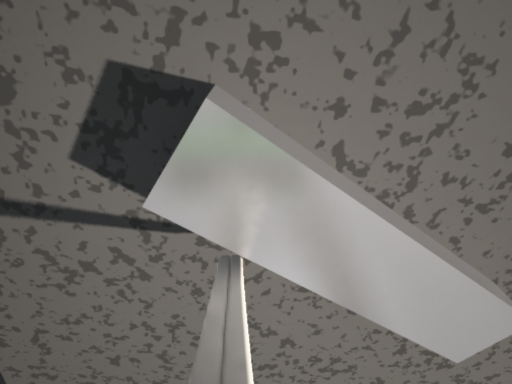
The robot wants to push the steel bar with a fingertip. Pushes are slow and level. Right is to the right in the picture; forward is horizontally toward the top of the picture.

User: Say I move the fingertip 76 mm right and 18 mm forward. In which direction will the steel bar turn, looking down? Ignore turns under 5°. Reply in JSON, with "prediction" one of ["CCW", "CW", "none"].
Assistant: {"prediction": "CW"}

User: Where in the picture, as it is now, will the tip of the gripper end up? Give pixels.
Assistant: (405, 222)

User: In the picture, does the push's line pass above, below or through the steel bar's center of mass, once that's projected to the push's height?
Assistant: Above it
